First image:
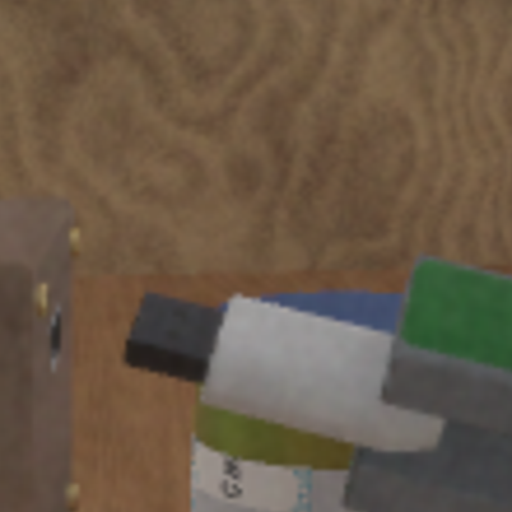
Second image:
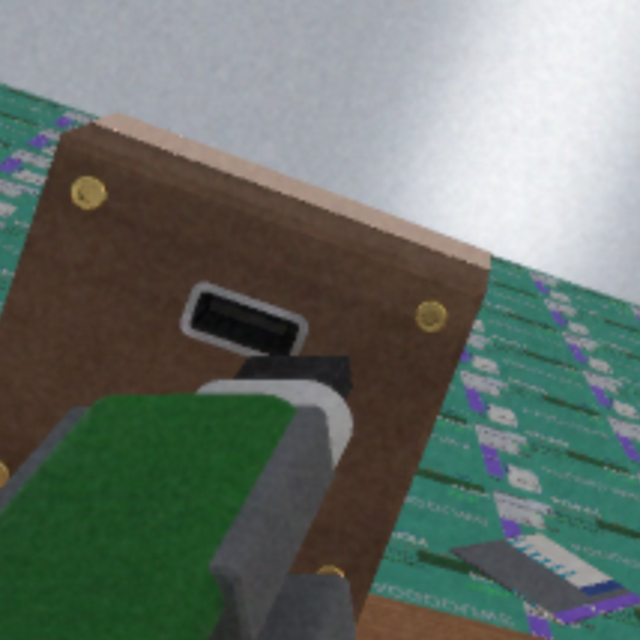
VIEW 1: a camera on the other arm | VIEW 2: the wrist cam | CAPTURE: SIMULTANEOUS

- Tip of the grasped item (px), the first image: (133, 327)
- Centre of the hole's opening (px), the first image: (55, 339)
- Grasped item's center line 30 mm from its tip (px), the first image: (342, 381)
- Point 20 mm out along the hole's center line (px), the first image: (202, 339)
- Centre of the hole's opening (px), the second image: (244, 325)
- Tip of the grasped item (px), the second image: (301, 371)
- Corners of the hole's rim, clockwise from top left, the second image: (201, 289), (301, 324), (287, 361), (188, 327)
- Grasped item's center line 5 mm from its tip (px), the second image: (289, 390)
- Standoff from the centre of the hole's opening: 10 mm
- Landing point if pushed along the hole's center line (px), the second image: (313, 350)
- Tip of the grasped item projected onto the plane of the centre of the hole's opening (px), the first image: (61, 326)
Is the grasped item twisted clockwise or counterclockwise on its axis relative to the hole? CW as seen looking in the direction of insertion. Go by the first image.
Counterclockwise
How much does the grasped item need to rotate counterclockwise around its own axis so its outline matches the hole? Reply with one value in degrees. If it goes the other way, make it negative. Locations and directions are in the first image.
-23.7
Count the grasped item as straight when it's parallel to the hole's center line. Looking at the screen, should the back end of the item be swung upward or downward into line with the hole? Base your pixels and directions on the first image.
upward
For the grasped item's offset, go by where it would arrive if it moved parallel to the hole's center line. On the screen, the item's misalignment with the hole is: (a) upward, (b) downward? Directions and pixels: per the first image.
(a) upward
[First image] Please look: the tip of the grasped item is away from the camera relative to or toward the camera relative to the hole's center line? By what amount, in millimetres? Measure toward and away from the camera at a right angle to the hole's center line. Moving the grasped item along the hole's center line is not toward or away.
Away, 9 mm
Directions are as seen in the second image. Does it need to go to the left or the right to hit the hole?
left
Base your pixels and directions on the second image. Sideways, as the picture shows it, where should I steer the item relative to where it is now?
Further left
